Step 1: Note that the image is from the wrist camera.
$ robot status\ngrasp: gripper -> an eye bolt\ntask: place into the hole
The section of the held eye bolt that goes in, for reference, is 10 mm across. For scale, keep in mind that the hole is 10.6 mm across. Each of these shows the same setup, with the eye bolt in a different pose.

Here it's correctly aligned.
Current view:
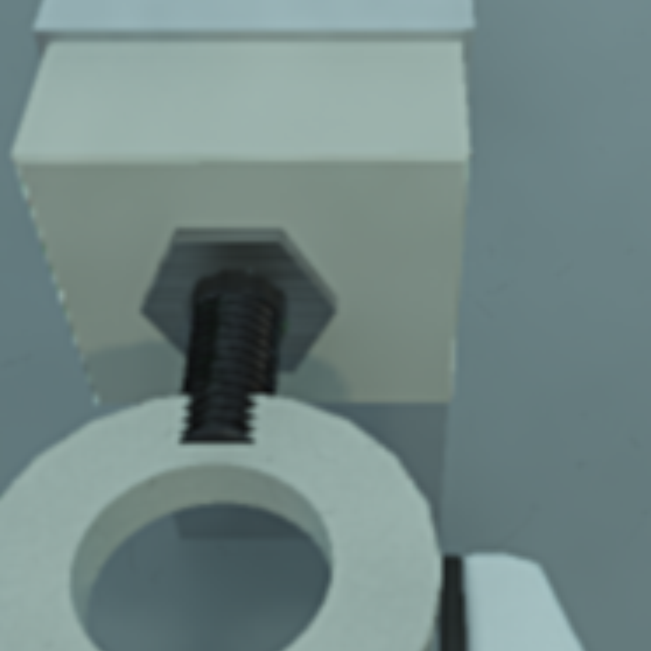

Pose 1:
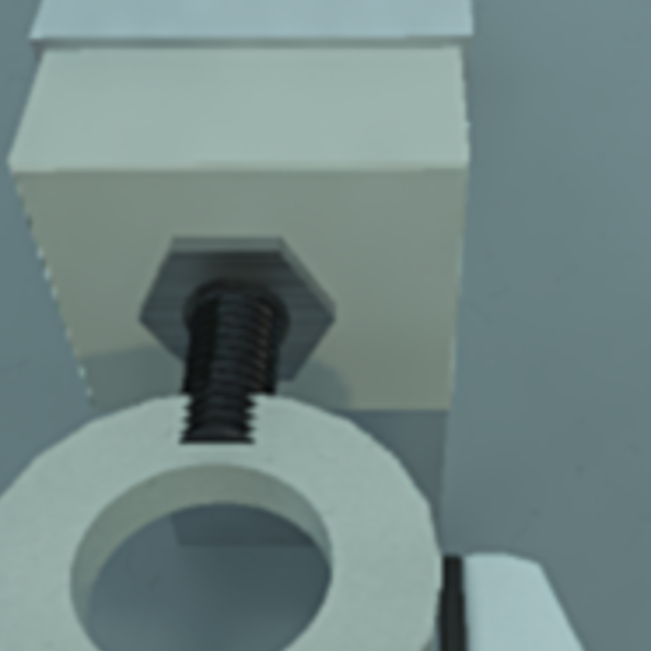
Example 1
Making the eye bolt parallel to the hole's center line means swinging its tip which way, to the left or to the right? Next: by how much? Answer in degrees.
0°

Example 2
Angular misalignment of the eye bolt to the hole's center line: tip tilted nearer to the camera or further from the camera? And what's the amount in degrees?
0°

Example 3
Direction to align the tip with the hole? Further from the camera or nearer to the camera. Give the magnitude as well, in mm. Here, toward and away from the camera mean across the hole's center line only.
further, 0.1 mm

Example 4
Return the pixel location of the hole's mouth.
(236, 320)

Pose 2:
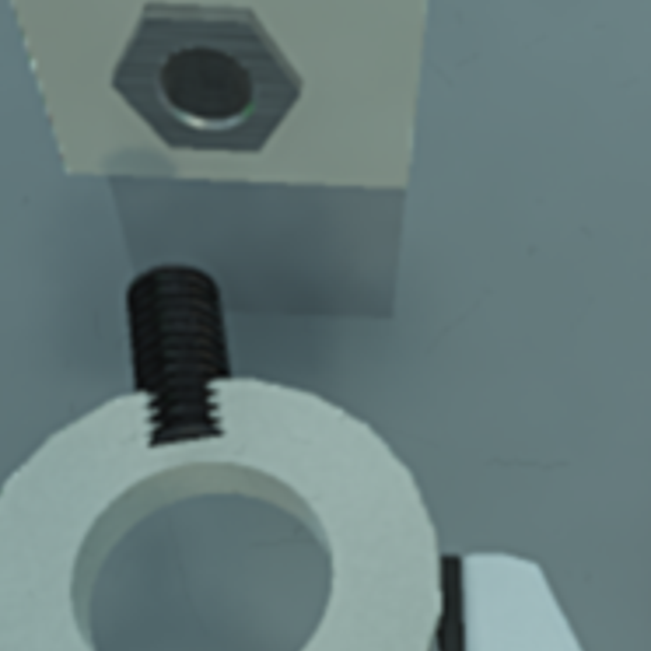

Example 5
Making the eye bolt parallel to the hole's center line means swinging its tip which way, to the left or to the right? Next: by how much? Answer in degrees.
right, 10°

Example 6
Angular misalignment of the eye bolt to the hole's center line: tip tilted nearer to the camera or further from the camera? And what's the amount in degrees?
further, 6°

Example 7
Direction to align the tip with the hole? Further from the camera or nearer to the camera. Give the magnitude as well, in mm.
nearer, 0.8 mm

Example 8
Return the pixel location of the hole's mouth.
(206, 90)

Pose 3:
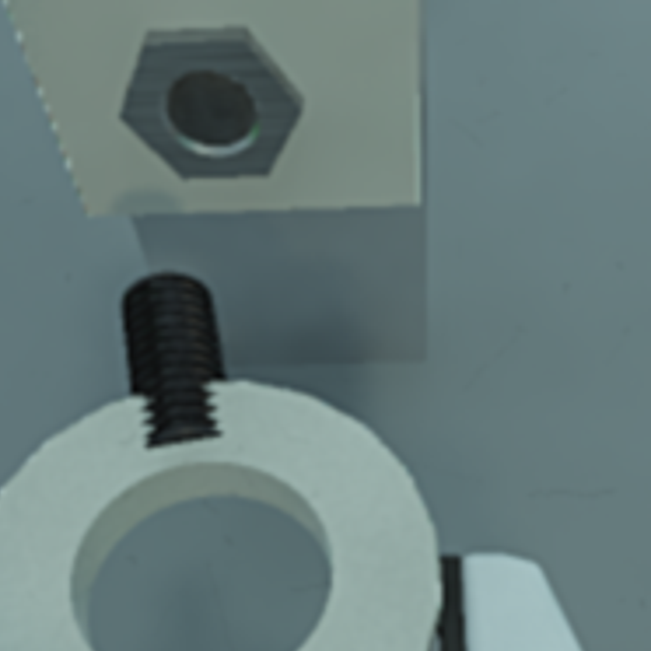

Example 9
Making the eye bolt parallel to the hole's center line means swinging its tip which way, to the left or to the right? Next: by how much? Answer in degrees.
right, 11°

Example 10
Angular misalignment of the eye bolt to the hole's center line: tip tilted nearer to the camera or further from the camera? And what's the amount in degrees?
further, 3°

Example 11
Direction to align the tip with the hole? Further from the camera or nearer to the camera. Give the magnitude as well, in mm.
nearer, 2.1 mm

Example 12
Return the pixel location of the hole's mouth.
(210, 114)

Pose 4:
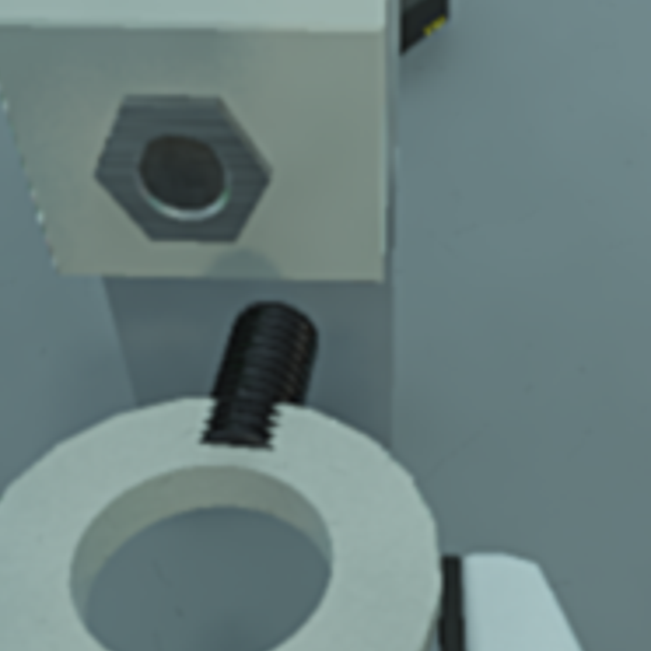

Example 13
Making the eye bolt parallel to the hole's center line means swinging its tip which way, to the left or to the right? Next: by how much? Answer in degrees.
left, 6°

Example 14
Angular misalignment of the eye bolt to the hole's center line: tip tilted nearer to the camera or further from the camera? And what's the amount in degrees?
further, 1°

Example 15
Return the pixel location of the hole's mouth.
(182, 178)

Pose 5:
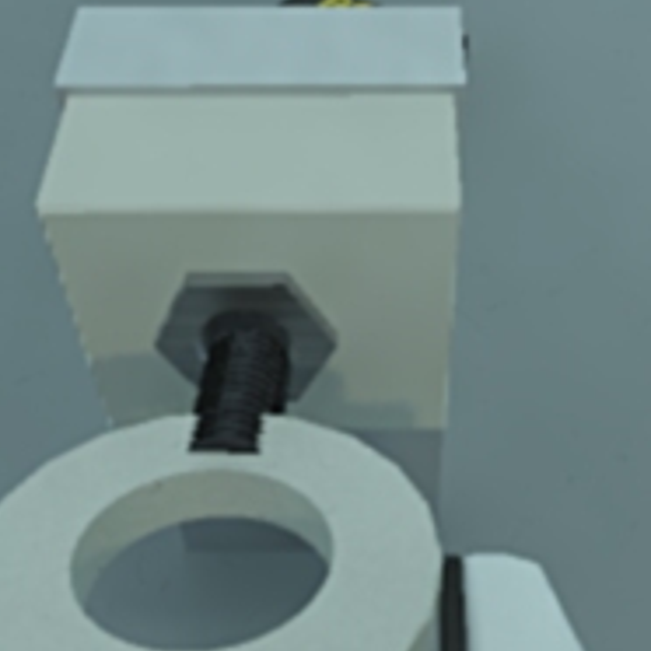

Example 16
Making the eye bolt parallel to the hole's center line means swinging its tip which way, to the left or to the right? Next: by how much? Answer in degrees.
left, 3°

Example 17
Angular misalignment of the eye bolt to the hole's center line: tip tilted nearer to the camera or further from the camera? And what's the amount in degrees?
further, 11°

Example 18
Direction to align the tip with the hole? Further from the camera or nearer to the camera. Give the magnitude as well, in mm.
further, 1.8 mm

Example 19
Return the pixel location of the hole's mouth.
(245, 347)

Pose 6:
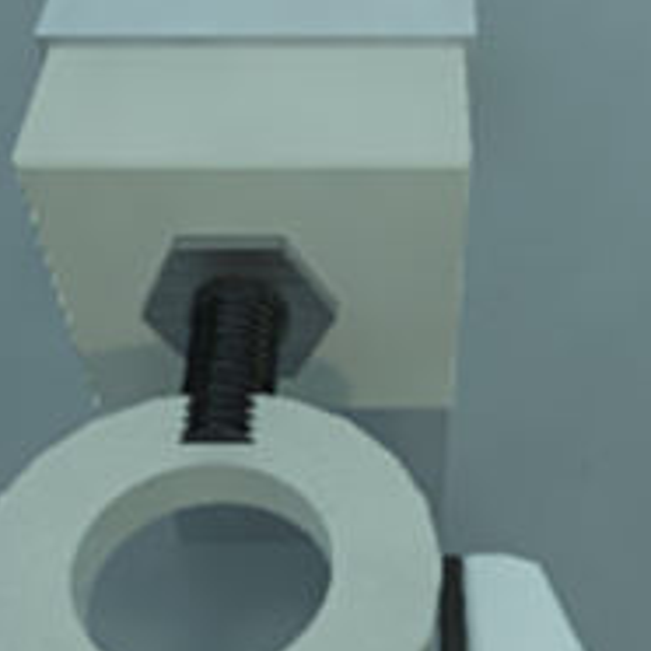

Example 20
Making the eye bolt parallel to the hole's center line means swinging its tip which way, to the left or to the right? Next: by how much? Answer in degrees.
0°

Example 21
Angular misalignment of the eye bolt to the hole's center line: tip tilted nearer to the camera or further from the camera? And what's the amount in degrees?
0°

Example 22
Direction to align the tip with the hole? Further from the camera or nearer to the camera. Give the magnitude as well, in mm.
further, 0.2 mm

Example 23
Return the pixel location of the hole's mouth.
(238, 317)

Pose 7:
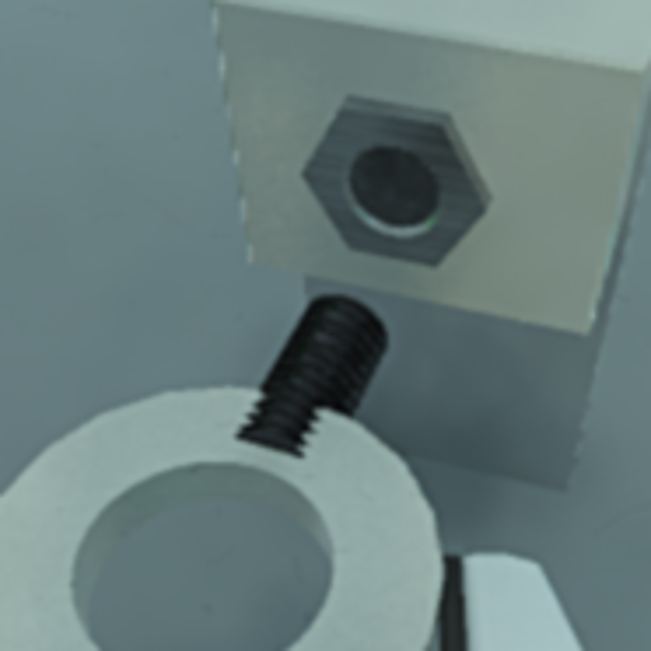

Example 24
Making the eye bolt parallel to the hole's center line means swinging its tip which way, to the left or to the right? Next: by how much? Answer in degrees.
left, 3°

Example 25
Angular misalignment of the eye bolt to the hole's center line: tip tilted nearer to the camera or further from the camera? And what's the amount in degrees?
nearer, 1°

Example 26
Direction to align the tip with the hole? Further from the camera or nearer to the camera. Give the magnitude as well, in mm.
nearer, 4.9 mm

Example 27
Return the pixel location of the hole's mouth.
(392, 192)
